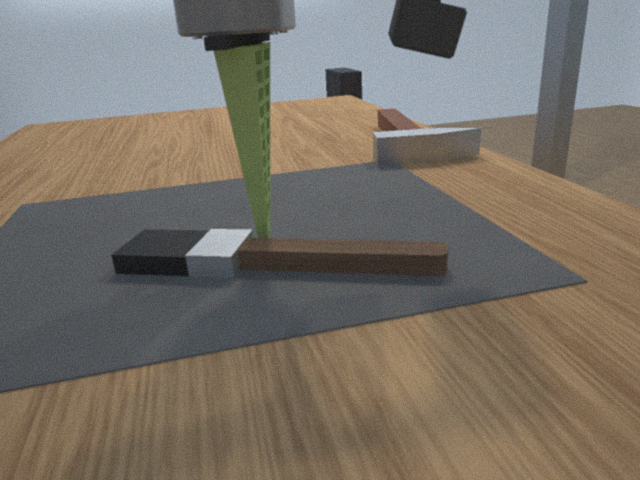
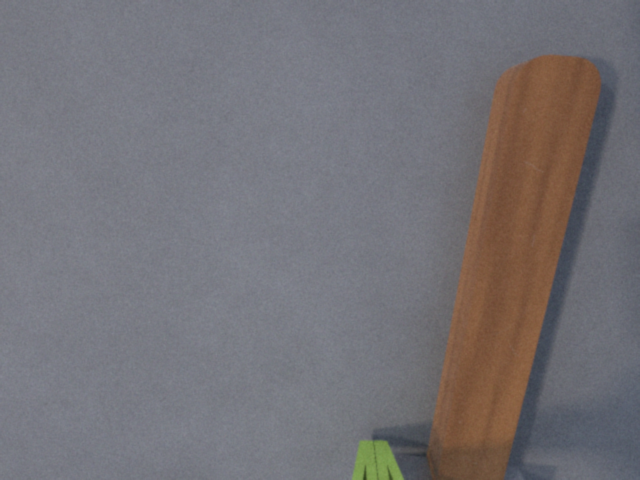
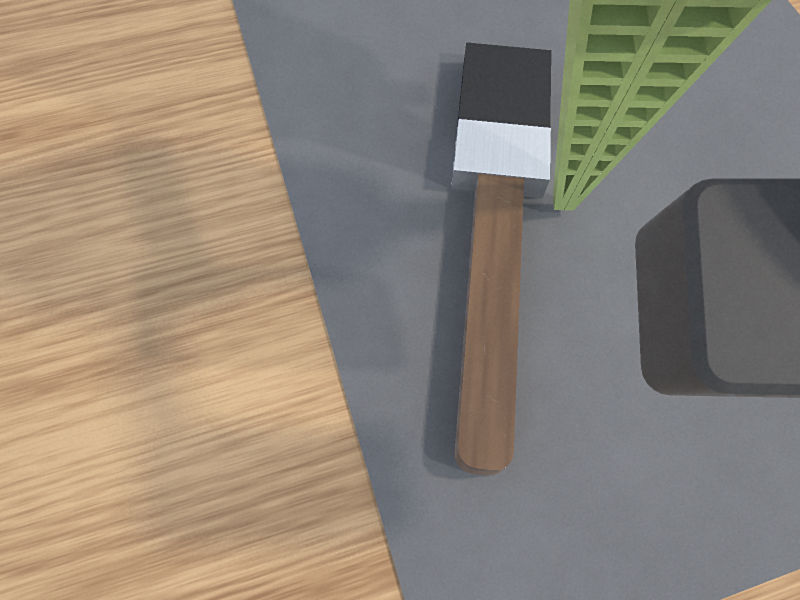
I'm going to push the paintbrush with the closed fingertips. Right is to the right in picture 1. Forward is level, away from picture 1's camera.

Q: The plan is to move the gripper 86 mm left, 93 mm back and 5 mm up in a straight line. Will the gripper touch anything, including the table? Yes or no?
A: Yes
